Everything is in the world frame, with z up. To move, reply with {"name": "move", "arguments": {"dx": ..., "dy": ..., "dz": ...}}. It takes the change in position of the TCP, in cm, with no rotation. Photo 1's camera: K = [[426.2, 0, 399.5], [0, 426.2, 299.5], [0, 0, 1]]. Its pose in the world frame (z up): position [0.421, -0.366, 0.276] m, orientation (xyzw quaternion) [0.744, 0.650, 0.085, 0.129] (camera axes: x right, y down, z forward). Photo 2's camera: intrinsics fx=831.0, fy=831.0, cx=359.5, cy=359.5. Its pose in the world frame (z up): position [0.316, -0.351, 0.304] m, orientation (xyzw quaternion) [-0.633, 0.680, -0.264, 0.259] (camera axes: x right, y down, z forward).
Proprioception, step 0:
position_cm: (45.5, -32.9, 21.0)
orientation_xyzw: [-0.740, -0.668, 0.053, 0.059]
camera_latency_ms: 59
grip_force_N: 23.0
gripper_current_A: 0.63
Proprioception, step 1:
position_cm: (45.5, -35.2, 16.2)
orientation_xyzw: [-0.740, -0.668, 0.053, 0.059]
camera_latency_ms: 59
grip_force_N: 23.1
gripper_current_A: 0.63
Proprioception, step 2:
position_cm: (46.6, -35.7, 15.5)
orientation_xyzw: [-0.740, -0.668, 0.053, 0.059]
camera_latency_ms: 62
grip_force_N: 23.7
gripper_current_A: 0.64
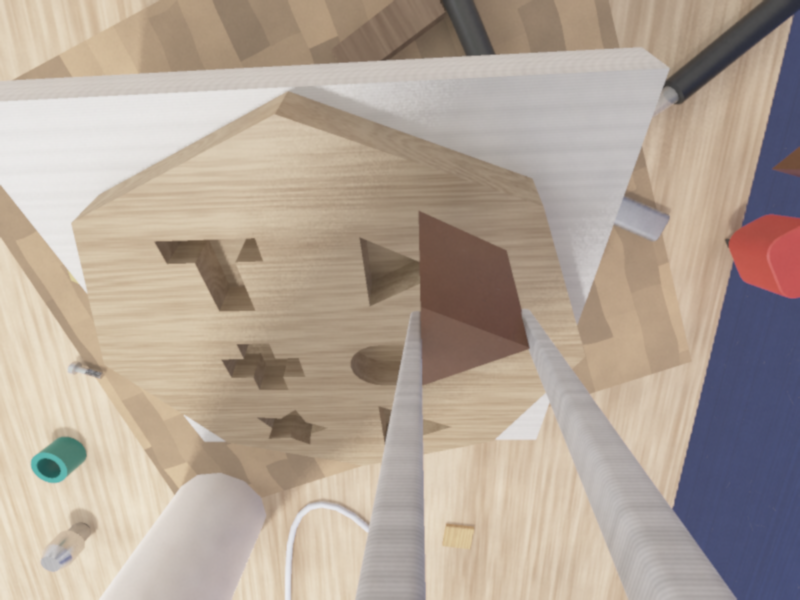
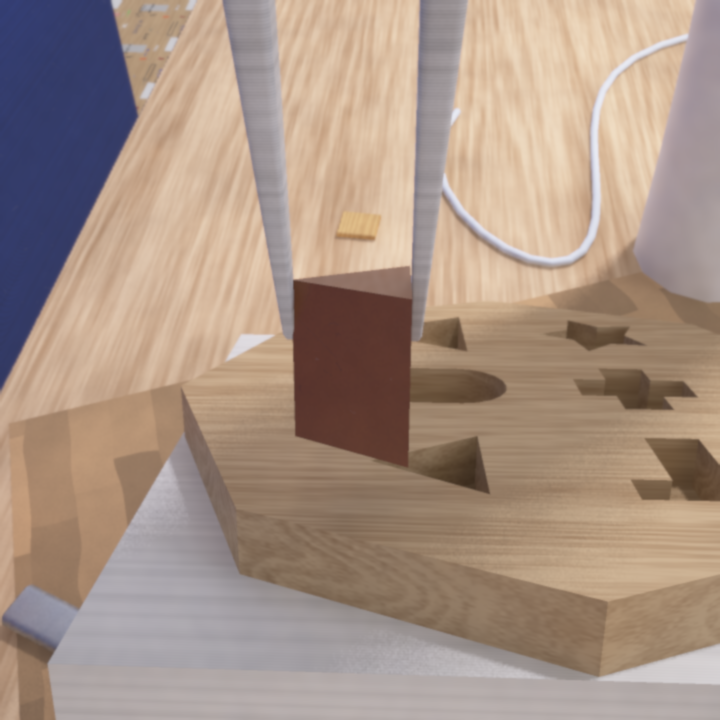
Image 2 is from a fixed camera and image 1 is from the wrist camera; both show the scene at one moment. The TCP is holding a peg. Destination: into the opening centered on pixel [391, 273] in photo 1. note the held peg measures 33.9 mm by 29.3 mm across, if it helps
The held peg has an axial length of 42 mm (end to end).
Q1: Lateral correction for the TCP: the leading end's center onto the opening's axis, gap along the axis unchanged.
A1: {"name": "move", "arguments": {"dx": 2.1, "dy": -2.4, "dz": -1.2}}
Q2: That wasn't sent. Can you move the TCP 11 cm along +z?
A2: {"name": "move", "arguments": {"dx": 0.0, "dy": 0.0, "dz": 11.0}}
